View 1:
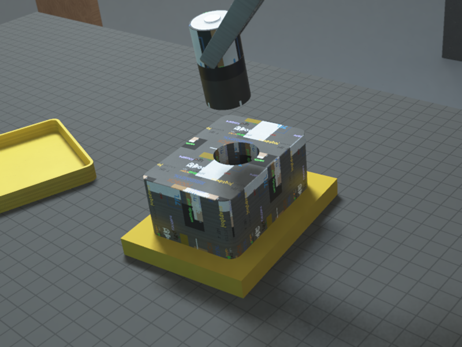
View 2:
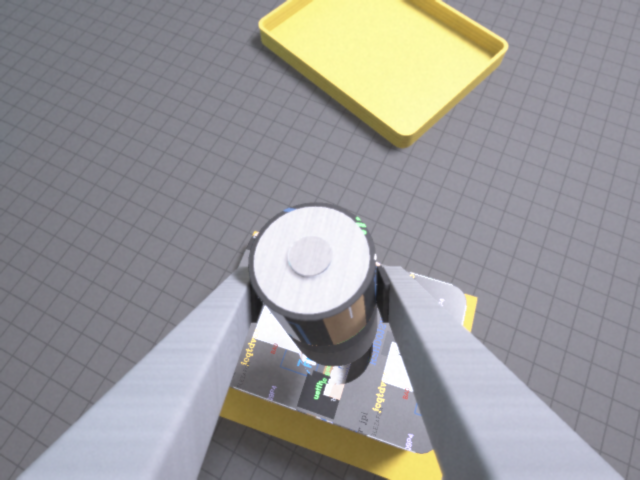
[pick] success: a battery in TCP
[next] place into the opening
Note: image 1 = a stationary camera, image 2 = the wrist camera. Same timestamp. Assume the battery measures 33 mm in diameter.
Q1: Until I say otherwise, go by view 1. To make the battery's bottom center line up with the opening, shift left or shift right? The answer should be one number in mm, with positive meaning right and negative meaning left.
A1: 1.2
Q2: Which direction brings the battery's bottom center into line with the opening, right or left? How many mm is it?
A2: Right, 1.2 mm
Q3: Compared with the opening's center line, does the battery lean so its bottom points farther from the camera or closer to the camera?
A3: Farther
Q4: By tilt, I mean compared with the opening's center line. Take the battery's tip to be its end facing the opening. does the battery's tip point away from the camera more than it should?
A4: yes
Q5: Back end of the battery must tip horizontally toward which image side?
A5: Right
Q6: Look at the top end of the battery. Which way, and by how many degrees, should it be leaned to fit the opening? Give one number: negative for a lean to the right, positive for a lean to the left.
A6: -4°
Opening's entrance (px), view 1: [236, 153]
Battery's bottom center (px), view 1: [228, 98]
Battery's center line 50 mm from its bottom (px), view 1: [215, 34]
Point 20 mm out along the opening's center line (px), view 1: [233, 129]
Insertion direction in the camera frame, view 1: [0.10, 0.86, 0.51]
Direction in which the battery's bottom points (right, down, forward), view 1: [0.17, 0.80, 0.57]
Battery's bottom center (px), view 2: [333, 322]
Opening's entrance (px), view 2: [335, 346]
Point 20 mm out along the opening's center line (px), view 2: [335, 337]
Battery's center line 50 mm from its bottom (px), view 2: [316, 273]
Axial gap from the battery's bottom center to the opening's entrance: 45.8 mm
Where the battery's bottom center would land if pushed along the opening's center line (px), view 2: [333, 343]
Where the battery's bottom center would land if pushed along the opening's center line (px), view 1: [234, 154]
